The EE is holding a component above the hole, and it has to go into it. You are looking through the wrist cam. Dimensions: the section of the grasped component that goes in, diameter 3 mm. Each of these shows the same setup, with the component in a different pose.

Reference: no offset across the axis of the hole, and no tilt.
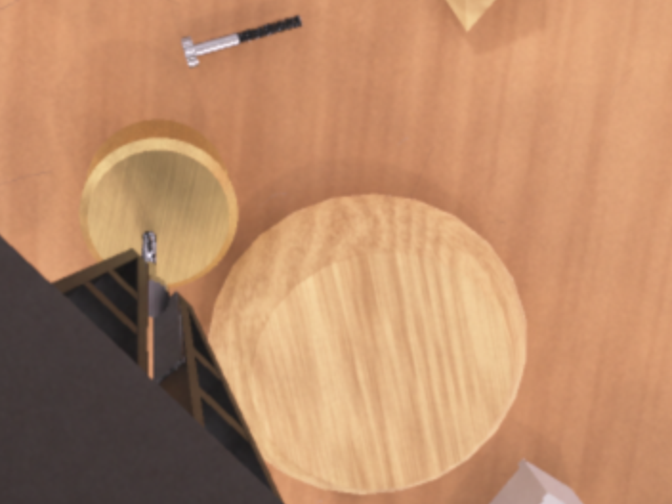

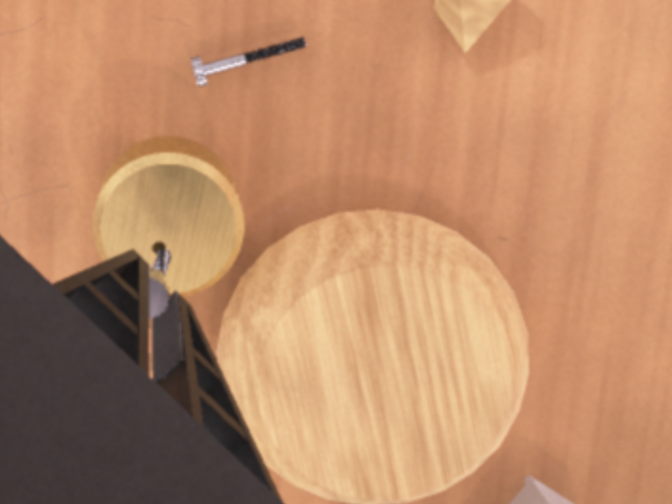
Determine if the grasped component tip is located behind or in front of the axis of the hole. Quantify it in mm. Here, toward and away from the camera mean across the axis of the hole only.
1.2 mm in front
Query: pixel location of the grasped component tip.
(164, 255)
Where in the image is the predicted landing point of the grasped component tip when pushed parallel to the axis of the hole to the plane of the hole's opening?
(164, 243)

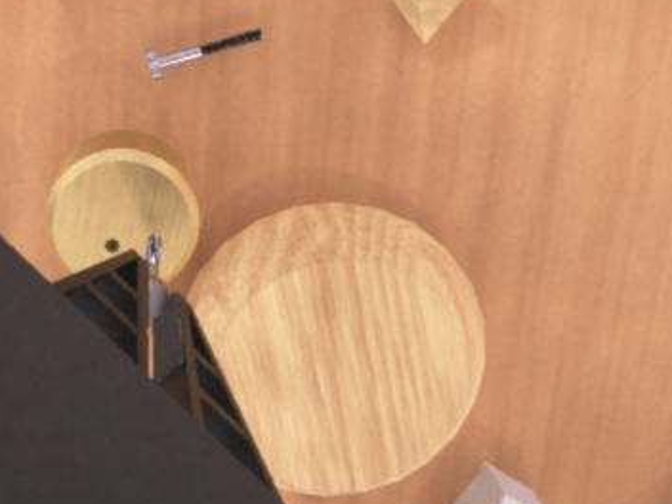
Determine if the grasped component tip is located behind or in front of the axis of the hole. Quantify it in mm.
3.1 mm in front
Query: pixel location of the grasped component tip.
(154, 240)
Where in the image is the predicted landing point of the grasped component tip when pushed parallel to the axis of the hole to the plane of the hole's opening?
(154, 234)
